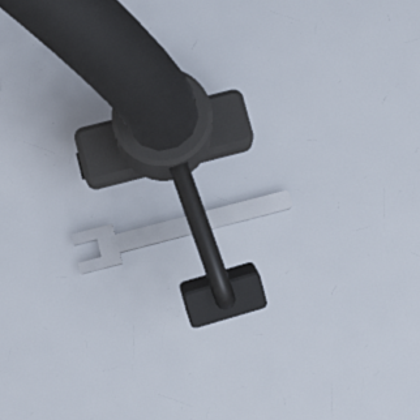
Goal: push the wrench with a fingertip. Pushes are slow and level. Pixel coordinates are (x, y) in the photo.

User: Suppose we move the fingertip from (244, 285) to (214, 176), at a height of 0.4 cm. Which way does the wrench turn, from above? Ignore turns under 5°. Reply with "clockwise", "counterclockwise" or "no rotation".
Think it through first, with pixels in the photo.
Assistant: In the photo, it goes mostly up.
The center of mass is at (173, 229).
The push's line passes right of the center of mass.
Pushing up, right of the center of mass, turns it counterclockwise.
Answer: counterclockwise
